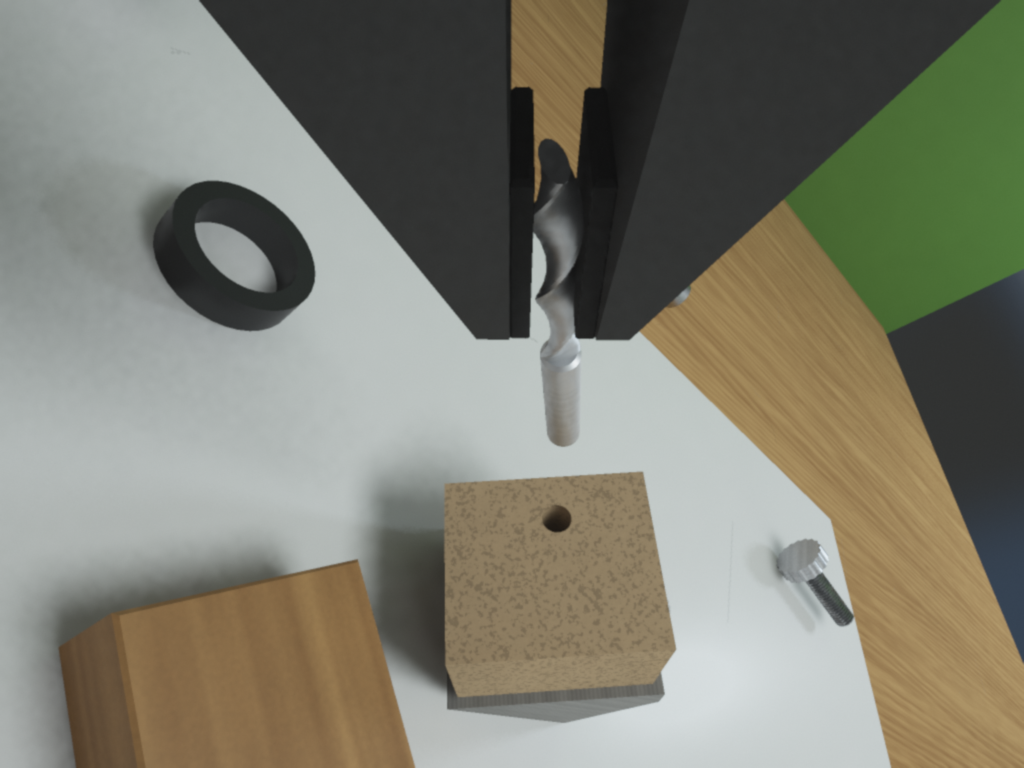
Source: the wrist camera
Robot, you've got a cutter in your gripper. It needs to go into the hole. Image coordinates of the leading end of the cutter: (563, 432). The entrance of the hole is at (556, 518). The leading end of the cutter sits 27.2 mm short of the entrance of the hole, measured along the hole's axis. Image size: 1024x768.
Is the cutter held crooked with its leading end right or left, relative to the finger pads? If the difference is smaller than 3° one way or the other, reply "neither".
right
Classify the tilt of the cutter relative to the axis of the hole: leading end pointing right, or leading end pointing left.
right
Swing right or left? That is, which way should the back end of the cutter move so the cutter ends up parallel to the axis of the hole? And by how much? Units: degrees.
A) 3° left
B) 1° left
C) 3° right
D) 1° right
C
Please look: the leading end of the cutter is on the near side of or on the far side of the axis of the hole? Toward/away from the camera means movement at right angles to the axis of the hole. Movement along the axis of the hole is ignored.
far side
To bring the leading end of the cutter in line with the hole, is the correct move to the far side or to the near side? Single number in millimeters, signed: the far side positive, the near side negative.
-2.3
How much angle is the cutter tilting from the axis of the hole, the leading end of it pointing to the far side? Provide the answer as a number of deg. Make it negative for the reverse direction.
9
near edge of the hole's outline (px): (555, 532)
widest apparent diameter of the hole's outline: 30 px
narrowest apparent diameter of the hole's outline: 27 px
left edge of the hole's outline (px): (542, 517)
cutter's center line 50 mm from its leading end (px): (556, 228)
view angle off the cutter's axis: 22°
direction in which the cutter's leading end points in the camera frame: [0.08, 0.43, 0.90]
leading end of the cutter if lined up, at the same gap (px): (563, 445)
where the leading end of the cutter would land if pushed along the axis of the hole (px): (556, 507)
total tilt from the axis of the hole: 10°
